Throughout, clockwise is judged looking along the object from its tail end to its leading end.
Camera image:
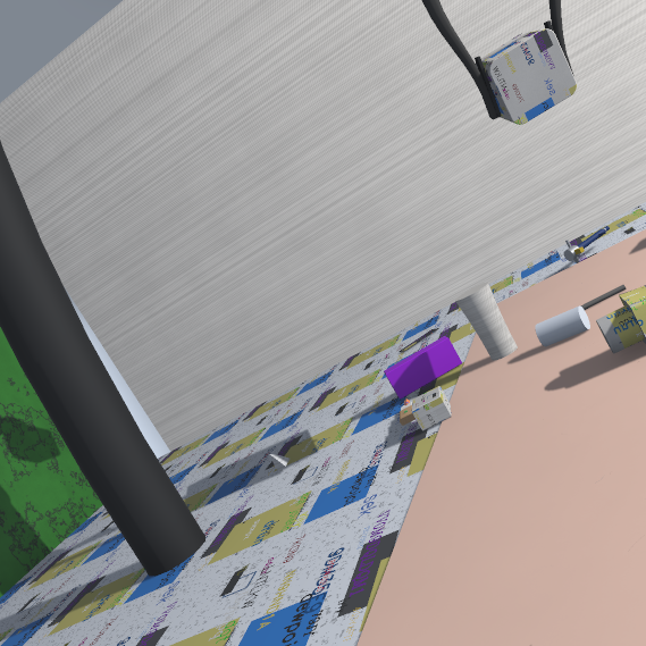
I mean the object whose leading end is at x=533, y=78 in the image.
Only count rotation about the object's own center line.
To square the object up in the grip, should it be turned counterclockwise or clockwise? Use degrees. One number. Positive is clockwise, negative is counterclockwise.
-6
